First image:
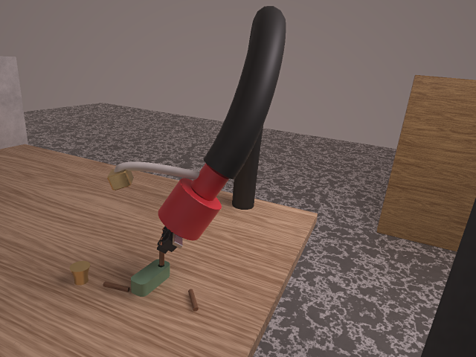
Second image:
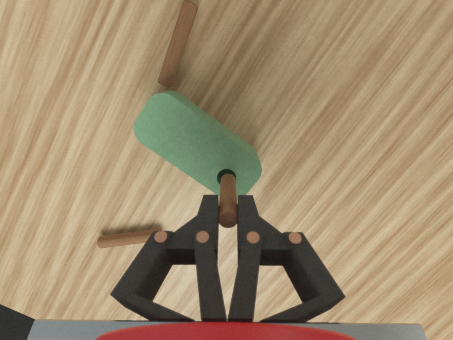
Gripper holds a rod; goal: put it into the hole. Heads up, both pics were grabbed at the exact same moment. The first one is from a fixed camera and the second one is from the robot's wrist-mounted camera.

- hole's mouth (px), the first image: (161, 265)
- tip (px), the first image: (161, 264)
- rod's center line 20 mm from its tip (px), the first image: (161, 254)
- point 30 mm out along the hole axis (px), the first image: (161, 249)
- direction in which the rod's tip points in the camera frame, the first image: [-0.08, 0.94, 0.34]
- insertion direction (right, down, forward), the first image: [-0.08, 0.94, 0.34]
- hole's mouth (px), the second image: (226, 178)
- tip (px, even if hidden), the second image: (228, 180)
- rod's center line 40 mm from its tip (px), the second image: (228, 216)
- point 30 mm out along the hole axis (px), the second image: (226, 202)
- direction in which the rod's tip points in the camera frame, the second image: [0.01, -0.33, 0.94]
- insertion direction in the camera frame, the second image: [0.01, -0.33, 0.94]
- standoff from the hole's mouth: 1 mm
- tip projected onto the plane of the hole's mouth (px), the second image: (228, 179)
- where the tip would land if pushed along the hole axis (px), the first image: (161, 265)

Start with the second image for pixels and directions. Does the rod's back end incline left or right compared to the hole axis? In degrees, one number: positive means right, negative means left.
0.0

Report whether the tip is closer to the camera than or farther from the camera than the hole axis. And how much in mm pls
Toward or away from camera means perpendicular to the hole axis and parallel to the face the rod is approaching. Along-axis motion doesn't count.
farther, 1 mm

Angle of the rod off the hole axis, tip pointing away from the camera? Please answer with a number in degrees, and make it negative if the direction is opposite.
-0.2
